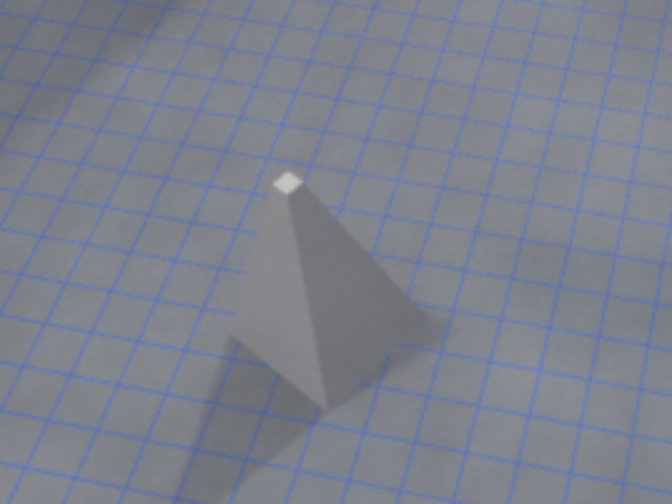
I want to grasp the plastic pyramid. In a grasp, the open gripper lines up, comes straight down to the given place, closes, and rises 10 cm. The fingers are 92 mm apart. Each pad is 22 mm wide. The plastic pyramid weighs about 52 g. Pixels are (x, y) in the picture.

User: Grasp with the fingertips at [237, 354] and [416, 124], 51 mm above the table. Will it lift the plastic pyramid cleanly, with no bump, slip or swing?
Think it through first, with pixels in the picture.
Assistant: Way in: clear.
The fingers overlap it by 24 mm from their tips.
Width at the pads: 20 mm
Once gripped, the pads press on it about 15° from head-on.
Weight: about 52 g
Center of mass: [318, 289], 3 mm horizontally from the middle of where it's gripped
The pads can hold that.
Answer: Yes
